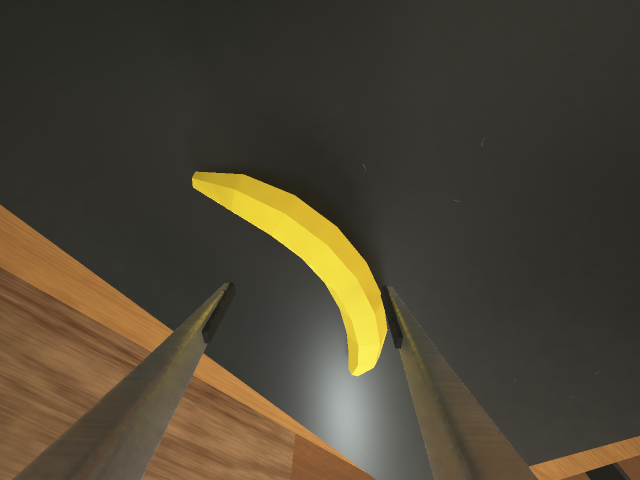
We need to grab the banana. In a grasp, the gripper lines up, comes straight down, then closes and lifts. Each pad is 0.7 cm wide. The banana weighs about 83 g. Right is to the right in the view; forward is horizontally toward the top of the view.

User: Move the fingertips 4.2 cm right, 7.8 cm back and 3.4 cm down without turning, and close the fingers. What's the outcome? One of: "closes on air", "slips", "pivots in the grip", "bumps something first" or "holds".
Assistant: holds
